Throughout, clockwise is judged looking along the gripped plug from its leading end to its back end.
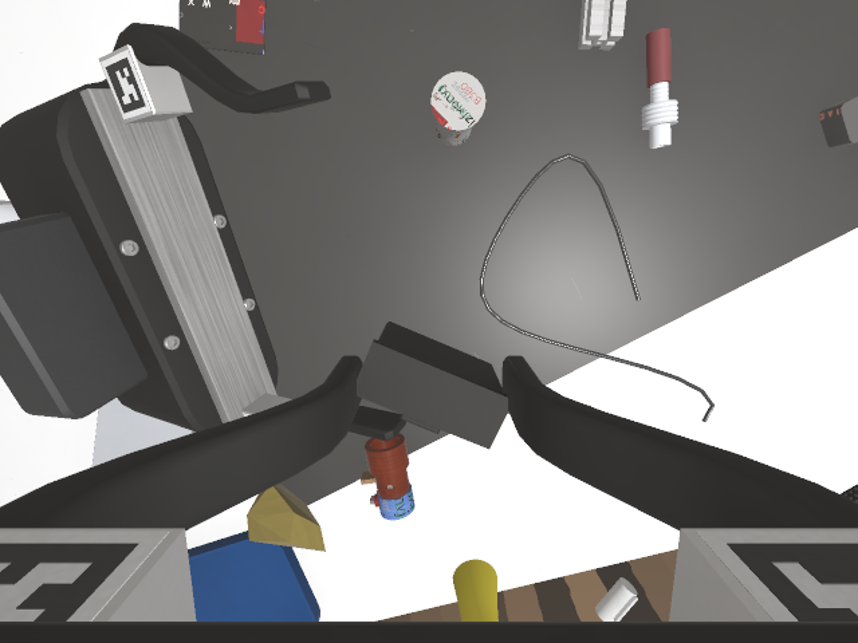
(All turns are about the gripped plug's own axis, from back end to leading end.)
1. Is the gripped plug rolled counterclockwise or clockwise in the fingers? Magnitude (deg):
23 deg counterclockwise
